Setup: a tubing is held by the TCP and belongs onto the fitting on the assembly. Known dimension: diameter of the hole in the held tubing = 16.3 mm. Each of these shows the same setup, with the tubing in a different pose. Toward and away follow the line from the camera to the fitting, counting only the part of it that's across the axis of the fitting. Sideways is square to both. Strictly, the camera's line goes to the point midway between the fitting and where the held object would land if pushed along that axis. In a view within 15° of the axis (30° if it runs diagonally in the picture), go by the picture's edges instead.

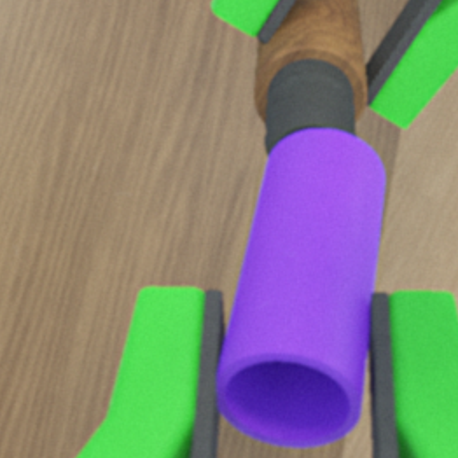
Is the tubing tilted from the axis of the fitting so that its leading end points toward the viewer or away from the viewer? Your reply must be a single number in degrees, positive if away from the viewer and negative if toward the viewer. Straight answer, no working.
-6
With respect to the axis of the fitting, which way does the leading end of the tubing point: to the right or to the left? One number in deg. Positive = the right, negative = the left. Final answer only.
7
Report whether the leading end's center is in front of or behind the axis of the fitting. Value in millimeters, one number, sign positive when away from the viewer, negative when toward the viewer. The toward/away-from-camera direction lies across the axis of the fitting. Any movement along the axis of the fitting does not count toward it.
-0.8
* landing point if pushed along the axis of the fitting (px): [324, 153]

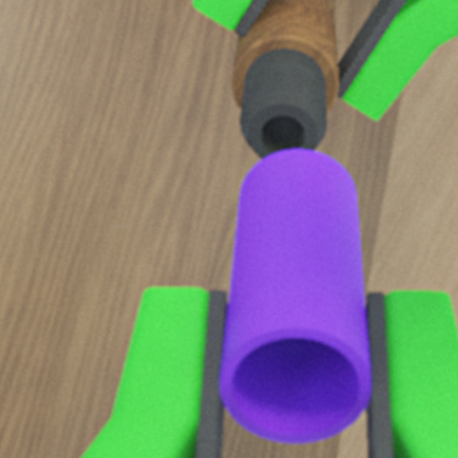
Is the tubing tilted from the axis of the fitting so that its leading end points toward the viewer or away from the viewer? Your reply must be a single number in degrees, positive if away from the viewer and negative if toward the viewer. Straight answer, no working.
0
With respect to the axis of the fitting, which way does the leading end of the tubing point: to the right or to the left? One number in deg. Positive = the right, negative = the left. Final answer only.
0
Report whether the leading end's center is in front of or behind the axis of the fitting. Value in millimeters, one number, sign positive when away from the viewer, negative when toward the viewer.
2.8
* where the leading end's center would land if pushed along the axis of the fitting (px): [298, 149]

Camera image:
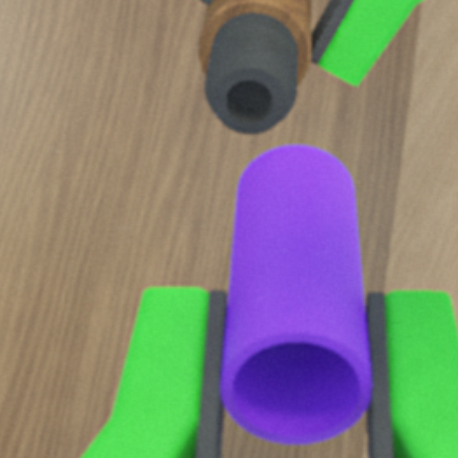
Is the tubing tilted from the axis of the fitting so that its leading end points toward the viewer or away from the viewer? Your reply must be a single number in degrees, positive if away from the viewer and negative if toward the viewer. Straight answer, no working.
-2
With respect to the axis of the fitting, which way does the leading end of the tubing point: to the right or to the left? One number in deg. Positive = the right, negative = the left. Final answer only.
-1
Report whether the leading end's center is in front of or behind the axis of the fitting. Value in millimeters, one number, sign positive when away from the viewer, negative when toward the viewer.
11.3
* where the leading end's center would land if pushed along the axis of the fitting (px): [296, 164]

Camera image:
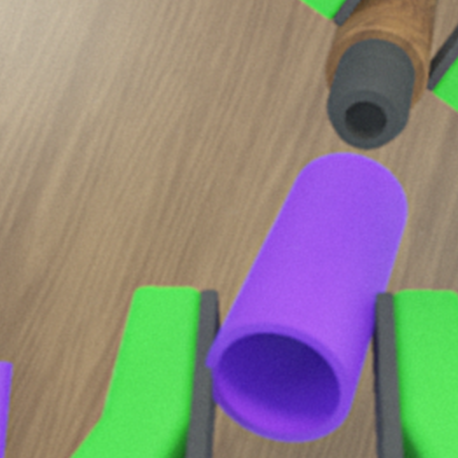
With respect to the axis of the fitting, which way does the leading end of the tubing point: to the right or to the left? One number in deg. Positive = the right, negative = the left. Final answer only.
5
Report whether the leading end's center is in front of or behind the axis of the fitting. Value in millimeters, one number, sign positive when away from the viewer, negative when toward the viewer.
2.1
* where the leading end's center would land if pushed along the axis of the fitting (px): [365, 130]

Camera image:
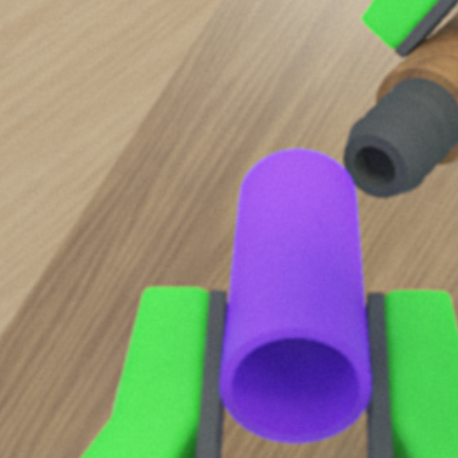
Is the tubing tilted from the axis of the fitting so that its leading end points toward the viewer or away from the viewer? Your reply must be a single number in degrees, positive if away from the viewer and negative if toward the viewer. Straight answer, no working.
20
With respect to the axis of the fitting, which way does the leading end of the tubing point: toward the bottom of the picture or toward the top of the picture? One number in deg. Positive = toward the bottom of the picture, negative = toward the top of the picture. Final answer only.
-22
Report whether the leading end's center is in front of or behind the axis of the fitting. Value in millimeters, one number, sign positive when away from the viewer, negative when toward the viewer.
3.8
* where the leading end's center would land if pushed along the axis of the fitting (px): [342, 157]

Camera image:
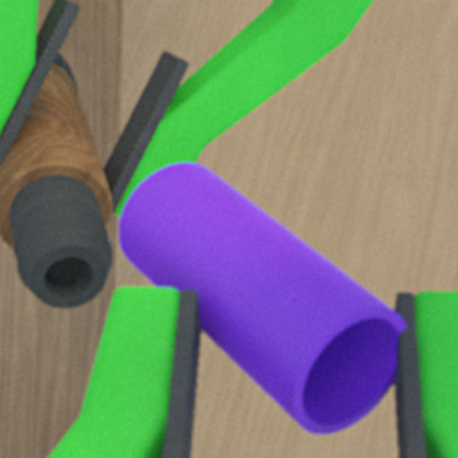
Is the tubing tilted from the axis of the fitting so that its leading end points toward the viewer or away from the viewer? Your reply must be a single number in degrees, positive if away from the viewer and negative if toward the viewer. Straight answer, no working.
-3
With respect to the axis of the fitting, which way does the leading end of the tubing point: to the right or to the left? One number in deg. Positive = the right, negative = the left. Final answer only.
-19
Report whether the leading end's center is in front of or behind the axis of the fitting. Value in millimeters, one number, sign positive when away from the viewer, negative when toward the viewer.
-8.2
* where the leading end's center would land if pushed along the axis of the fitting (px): [166, 204]

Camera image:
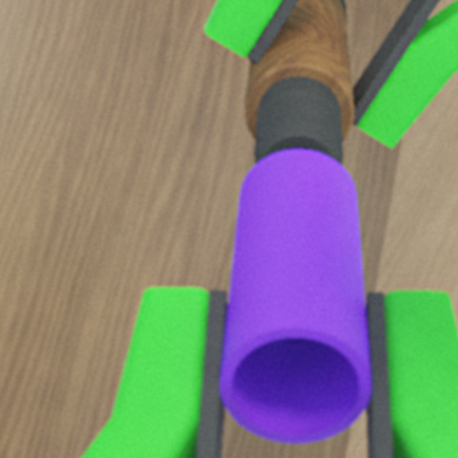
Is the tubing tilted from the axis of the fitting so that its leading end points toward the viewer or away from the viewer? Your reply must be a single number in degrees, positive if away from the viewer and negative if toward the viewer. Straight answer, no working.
0
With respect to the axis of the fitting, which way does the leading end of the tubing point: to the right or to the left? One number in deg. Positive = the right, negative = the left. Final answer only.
0
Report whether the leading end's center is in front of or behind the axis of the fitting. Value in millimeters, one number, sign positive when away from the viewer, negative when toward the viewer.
0.0
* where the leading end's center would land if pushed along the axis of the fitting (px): [298, 167]

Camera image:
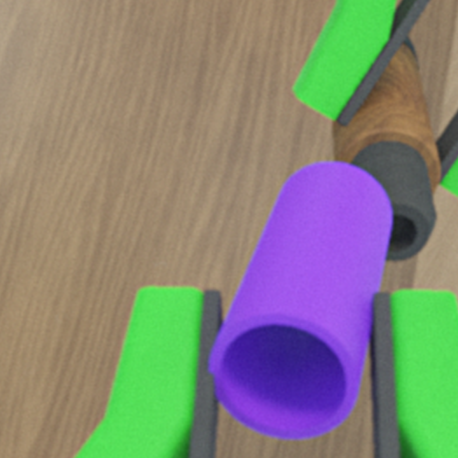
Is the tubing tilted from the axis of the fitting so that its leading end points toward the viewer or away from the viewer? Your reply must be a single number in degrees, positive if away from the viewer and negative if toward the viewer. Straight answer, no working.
6
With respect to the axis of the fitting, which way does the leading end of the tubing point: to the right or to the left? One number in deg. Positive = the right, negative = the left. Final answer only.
9
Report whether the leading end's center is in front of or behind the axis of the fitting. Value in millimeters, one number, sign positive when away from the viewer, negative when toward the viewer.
-11.9
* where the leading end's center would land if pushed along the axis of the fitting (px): [332, 181]
